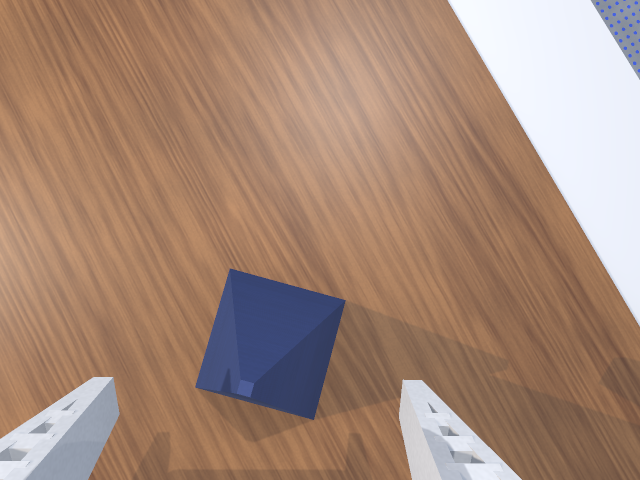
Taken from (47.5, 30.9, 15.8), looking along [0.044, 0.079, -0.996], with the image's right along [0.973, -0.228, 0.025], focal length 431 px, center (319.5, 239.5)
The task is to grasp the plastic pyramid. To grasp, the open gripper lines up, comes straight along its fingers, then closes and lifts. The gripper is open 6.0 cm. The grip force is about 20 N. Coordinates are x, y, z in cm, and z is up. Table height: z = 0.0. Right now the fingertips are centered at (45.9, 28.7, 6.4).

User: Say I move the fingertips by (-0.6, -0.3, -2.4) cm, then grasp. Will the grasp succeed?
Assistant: Yes
